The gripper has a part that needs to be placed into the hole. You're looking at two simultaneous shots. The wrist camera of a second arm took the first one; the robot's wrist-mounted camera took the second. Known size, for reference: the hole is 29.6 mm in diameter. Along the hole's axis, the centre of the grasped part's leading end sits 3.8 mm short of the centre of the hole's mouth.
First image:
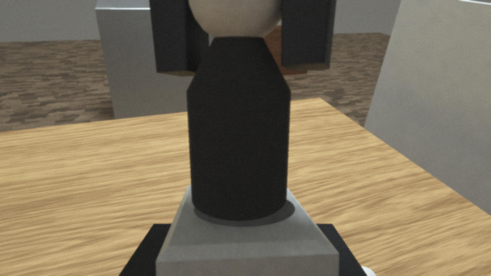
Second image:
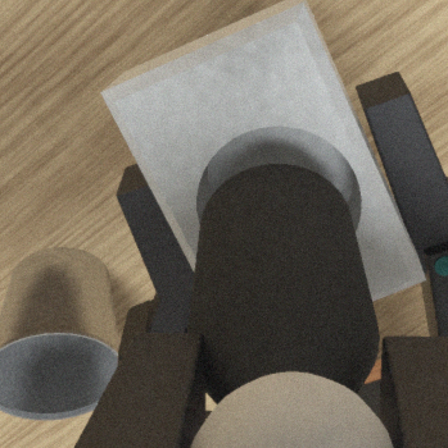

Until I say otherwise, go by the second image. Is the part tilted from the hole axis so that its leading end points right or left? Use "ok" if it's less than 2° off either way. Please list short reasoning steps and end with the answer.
Leading end at (276, 230)
30 mm back along its center line: (283, 344)
If it were straight, that would be at (270, 319)
The difference has a component of 15.4 px right
At about 7.28 px/mm, that's 15.4 / 7.28 = 2.1 mm
Its back end leans asin(2.1 / 30) = 4° that way, so its leading end points left
Final answer: left
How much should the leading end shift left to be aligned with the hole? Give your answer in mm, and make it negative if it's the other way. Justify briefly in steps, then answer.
Leading end at (276, 230), hole at (279, 205)
Gap along the axis ≈ 3.8 mm
Pushed straight in, it lands at (277, 222)
Its miss has a component of 0.8 px left
Scale that way ≈ 5.57 px/mm
Offset = 0.8 / 5.57 = 0.1 mm
Final answer: -0.1
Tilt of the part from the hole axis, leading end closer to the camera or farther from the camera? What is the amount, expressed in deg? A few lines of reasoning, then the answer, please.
Leading end at (276, 230)
30 mm back along its center line: (283, 344)
If it were straight, that would be at (270, 319)
The difference has a component of 26.2 px farther from the camera
At about 6.53 px/mm, that's 26.2 / 6.53 = 4.0 mm
Its back end leans asin(4.0 / 30) = 8° that way, so its leading end points closer to the camera
Final answer: closer, 8°
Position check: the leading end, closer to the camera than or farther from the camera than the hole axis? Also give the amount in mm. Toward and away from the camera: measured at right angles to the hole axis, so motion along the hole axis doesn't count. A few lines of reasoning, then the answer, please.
The second image: leading end at (276, 230), hole at (279, 205)
The first image: leading end at (239, 197), hole at (244, 206)
Let g be the gap along the axis, d the offset away from the second image's camera, and s the offset to the right in the second image
s ≈ -0.1 mm
In the second image it looks 4.4 mm out along the axis: 0.37 g + 0.93 d = 4.4
In the first image it looks 2.6 mm out along the axis: 0.94 g - 0.3 d - 0.14 s = 2.6
Solving: g = 3.8 mm, d = 3.2 mm
Final answer: farther, 3.2 mm
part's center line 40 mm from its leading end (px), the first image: (238, 50)
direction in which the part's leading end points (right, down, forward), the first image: [0.00, 0.97, 0.26]
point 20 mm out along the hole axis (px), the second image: (275, 253)
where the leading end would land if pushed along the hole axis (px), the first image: (239, 210)
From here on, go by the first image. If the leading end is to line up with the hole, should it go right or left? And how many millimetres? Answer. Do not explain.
right, 1.5 mm
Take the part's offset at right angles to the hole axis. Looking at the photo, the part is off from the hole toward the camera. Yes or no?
Yes
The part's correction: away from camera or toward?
Away from the camera.
